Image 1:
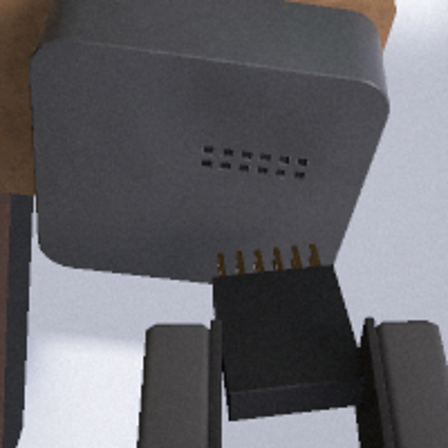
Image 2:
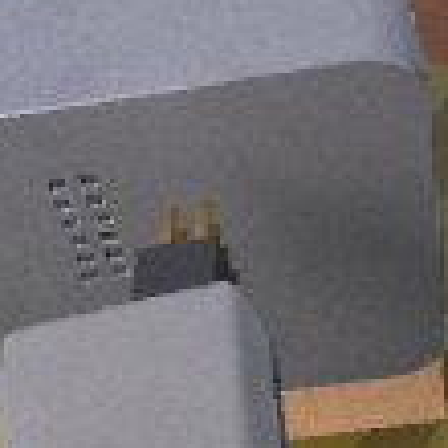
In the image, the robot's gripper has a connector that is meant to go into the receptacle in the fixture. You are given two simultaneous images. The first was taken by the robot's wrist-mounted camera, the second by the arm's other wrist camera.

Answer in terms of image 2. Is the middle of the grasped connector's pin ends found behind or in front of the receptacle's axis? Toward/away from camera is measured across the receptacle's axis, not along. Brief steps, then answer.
Image 2: tip at (213, 264), receptacle at (90, 230)
Image 1: tip at (266, 256), receptacle at (254, 163)
Let g be the gap along the axis, d the offset away from image 2's camera, and s the offset to the right in image 2
s ≈ 13.1 mm
In image 2 it looks 3.8 mm out along the axis: 0.8 g + 0.59 d - 0.03 s = 3.8
In image 1 it looks 2.9 mm across the axis (right is positive): -0.96 d - 0.28 s = 2.9
Solving: g = 10.3 mm, d = -6.8 mm
=> In front

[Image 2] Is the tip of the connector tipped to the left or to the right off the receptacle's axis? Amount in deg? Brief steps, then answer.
Tip at (213, 264)
10 mm back along its center line: (209, 338)
If it were straight, that would be at (221, 347)
The difference has a component of 11.8 px to the left
At about 10.09 px/mm, that's 11.8 / 10.09 = 1.2 mm
Its rear end leans asin(1.2 / 10) = 7° that way, so its tip points to the right
=> Right, 7°

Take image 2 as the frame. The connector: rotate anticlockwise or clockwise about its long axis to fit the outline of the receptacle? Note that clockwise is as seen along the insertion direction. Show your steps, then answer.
Across its tip, its midline runs from (192, 268) to (234, 261)
Matched to the receptacle, that would run from (191, 266) to (235, 263)
So it's rolled about 8° anticlockwise
=> Clockwise

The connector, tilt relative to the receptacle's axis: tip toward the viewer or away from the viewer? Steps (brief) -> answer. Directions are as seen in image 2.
If it were straight, the connector would be seen about 55° from end-on
It's seen about 47° from end-on
Its rear end leans 55 - 47 = 8° toward the viewer, so its tip points away from the viewer
=> Away

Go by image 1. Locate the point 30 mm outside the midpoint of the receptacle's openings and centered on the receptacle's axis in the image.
(249, 296)

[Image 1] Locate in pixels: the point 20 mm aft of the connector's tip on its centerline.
(285, 343)

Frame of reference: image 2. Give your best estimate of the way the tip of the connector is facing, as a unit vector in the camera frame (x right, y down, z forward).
[0.10, -0.63, 0.77]

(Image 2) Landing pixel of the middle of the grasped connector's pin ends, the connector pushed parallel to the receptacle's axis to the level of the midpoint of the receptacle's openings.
(206, 186)

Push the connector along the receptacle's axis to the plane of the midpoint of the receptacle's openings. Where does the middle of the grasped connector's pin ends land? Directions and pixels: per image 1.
(266, 215)
